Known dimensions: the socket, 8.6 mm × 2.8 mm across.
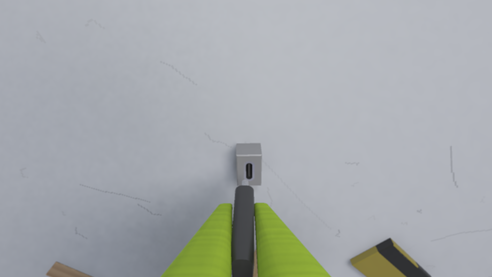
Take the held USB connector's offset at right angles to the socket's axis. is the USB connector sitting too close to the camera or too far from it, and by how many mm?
too far from the camera, 2.0 mm
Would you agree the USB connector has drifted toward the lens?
No
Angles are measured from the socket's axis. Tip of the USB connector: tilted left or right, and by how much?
Right by 2°
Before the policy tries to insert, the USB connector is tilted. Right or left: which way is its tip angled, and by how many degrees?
Right, 2 degrees
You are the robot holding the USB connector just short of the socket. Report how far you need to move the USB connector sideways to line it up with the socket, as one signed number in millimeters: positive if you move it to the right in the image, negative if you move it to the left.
+1.9 mm
